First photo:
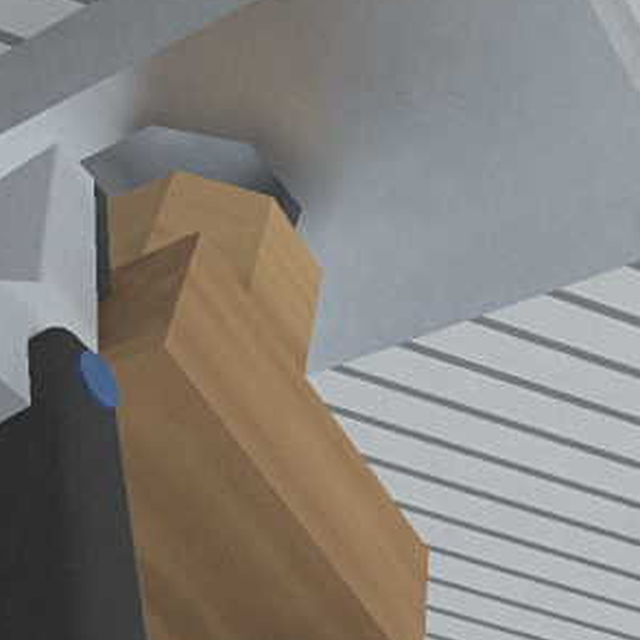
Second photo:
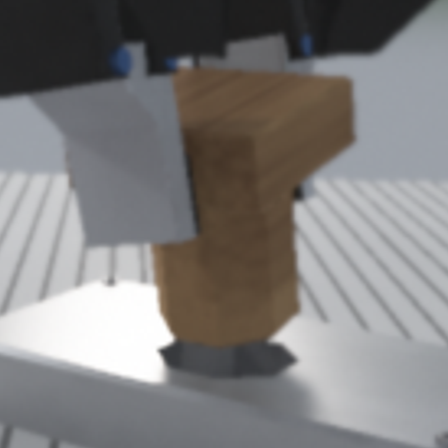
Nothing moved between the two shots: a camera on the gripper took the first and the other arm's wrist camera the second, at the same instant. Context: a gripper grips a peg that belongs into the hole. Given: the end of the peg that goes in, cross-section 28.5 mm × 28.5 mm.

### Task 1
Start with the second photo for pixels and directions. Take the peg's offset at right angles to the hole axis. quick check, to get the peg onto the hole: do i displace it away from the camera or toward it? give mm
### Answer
toward the camera, 3.7 mm
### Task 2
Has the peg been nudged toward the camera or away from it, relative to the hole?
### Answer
Away from it
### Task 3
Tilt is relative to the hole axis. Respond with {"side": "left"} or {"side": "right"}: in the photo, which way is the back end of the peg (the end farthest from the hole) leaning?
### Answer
{"side": "left"}
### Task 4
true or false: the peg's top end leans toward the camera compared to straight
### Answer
true
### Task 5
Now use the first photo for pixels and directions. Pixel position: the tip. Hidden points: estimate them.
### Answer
(200, 270)
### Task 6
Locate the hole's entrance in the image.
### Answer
(180, 219)
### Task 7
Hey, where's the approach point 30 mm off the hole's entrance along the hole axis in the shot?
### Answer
(154, 406)
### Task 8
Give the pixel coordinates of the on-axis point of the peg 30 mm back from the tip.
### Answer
(148, 435)
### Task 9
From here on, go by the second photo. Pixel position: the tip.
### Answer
(228, 317)
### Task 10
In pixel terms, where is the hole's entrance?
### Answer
(226, 354)
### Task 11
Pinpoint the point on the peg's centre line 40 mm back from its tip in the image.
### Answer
(213, 137)
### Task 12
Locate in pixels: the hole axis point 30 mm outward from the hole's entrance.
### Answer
(230, 214)
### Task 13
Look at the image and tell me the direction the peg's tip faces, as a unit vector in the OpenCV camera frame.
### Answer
[0.09, 0.96, 0.28]
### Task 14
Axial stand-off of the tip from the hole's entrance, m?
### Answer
0.0070 m
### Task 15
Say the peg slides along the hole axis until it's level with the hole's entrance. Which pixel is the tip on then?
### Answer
(227, 349)
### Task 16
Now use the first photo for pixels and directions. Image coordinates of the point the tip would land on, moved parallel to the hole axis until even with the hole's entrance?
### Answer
(205, 232)
